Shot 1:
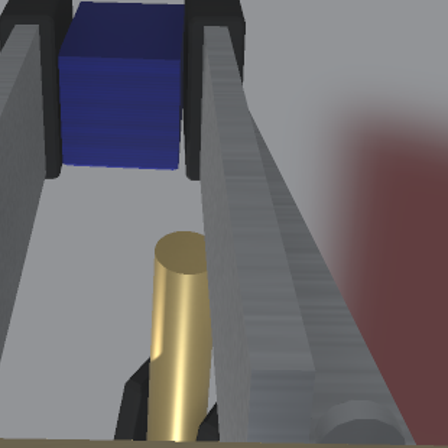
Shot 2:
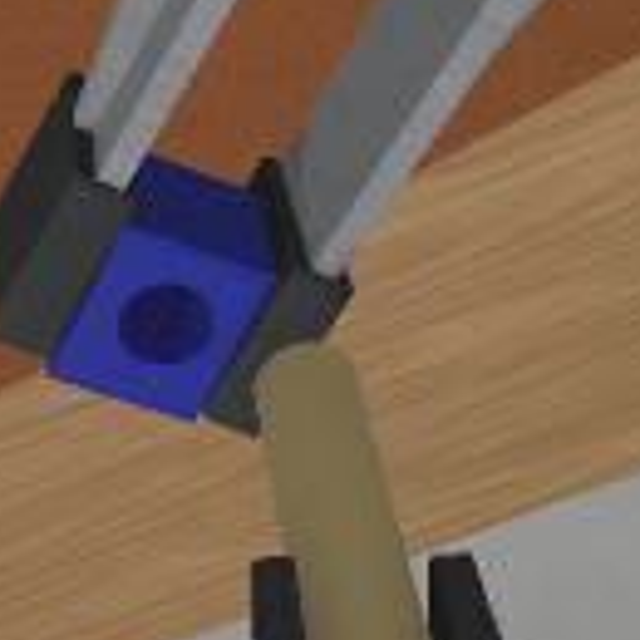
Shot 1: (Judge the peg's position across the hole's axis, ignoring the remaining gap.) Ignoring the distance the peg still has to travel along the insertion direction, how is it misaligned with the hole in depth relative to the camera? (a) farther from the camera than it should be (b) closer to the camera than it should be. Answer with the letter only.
b

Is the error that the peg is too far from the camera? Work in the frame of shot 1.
No

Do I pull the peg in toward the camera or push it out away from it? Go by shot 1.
Push it out away from the camera, 8.7 mm.

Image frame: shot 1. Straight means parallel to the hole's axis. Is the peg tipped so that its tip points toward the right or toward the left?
Its tip points toward the right.

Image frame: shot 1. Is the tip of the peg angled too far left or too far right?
Too far right

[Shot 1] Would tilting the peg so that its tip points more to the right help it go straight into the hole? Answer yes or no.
no

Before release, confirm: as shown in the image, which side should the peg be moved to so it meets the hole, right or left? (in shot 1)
Left
